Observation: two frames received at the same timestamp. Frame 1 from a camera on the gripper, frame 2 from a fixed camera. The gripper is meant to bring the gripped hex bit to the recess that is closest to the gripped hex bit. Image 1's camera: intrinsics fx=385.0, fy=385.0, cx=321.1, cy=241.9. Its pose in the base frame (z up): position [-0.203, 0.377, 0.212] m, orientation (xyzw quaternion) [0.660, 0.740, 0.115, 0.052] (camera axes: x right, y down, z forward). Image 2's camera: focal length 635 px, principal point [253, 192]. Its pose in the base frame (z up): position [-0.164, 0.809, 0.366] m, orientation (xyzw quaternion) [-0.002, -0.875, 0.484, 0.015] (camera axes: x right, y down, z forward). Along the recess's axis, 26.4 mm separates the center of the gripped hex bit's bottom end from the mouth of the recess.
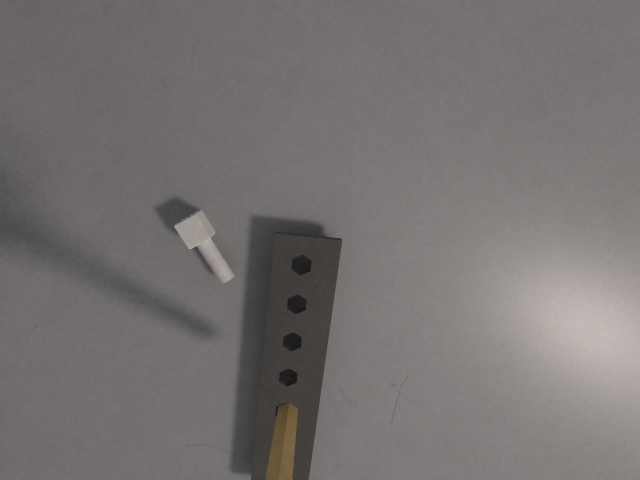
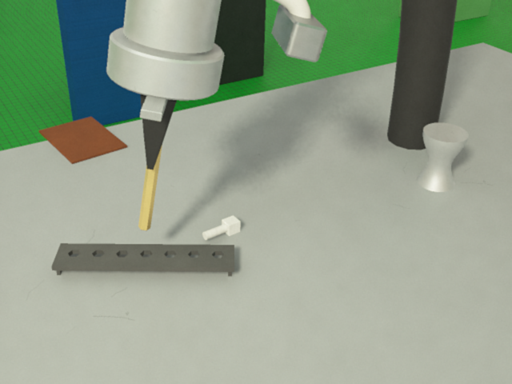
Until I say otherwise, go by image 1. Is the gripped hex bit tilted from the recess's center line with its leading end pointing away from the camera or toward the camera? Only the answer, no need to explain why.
Away
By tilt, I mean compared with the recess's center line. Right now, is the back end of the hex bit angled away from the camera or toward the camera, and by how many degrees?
Toward the camera, 10 degrees
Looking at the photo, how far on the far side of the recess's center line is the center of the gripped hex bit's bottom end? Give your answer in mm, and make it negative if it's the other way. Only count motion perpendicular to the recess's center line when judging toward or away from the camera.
0
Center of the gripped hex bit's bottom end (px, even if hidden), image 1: [287, 412]
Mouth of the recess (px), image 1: [288, 377]
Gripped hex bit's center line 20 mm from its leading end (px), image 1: [284, 438]
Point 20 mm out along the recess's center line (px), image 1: [287, 403]
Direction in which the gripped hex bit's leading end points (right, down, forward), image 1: [-0.02, -0.06, 1.00]
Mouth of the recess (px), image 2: [146, 253]
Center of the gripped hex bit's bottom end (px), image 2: [144, 227]
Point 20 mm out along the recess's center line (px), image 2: [144, 234]
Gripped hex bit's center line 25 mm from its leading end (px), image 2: [147, 201]
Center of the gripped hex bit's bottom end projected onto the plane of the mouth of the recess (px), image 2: [146, 253]
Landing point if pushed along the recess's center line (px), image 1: [288, 377]
